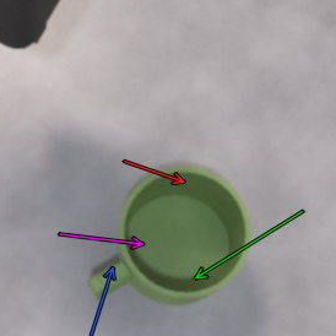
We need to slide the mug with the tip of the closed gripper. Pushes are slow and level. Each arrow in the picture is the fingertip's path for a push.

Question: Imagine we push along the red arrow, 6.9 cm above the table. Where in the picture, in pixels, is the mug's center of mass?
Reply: [172, 245]

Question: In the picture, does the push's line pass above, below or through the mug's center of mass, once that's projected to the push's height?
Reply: Above it

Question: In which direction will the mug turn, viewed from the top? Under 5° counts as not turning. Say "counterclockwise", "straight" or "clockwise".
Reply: clockwise
